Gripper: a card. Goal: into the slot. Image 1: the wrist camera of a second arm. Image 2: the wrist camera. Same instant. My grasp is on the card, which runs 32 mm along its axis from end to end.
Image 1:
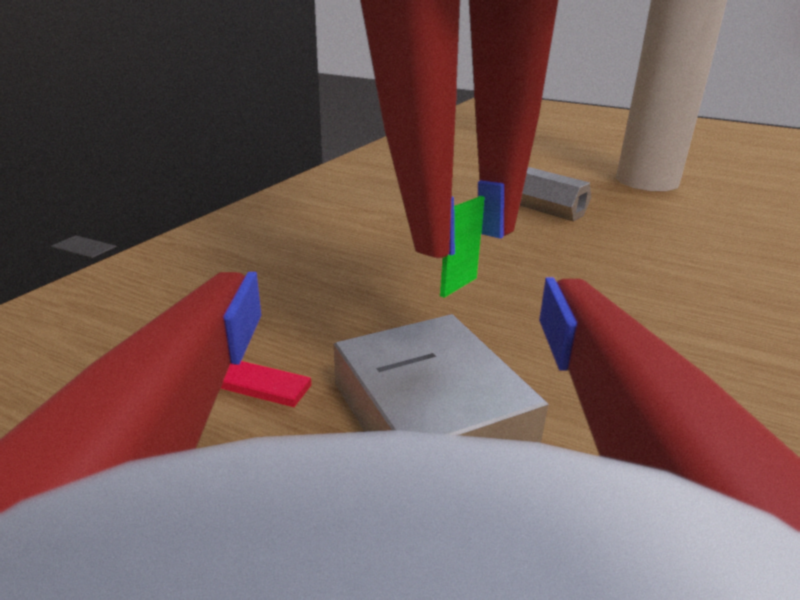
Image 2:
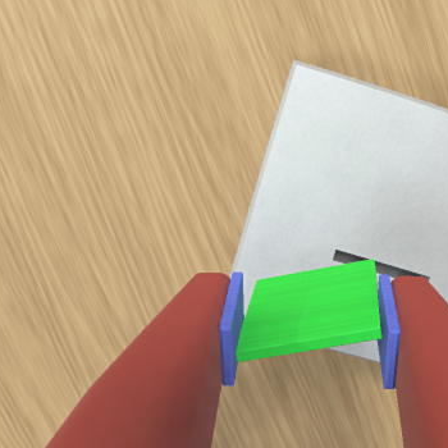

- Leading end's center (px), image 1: [458, 287]
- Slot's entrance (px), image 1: [406, 362]
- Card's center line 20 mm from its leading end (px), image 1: [463, 235]
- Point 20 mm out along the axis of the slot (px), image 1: [408, 318]
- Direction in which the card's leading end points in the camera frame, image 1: [-0.04, 0.91, 0.41]
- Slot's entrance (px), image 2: [381, 268]
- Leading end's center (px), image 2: [315, 273]
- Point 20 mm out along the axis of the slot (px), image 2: [393, 295]
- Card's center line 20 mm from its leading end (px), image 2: [311, 314]
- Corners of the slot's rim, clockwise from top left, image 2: [335, 249], [430, 277], [426, 287], [332, 260]
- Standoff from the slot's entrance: 3.01 cm
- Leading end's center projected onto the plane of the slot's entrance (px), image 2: [311, 236]
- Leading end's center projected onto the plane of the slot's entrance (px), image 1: [453, 354]
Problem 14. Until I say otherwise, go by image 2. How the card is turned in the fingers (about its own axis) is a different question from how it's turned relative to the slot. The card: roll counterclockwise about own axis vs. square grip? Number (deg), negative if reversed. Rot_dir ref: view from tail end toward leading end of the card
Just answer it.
+12.9
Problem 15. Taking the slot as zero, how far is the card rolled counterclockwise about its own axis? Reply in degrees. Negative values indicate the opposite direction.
+28.9
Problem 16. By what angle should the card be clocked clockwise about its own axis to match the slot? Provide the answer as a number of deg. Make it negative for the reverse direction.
+28.9
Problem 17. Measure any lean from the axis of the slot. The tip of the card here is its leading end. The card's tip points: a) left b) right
b
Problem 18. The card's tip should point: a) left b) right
a
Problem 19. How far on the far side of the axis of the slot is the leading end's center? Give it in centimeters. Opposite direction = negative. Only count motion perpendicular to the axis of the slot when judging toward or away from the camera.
-1.30
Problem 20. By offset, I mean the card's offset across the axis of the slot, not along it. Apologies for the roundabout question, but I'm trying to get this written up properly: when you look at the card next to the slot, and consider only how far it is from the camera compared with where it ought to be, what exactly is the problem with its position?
It's too close to the camera
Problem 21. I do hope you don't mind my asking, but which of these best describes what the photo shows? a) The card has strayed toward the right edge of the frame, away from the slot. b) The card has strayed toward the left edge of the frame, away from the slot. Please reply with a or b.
b
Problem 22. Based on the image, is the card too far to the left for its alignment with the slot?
Yes
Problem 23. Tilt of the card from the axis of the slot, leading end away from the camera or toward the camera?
Toward
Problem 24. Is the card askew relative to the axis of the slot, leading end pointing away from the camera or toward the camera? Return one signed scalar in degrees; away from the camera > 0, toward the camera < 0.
-2.1
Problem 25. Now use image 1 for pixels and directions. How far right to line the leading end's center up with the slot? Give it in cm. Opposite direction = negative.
-1.79
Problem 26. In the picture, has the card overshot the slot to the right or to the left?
It has overshot to the right.
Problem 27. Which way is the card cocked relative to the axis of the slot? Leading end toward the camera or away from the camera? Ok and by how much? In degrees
5.8° toward
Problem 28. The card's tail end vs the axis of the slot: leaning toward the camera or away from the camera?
Away
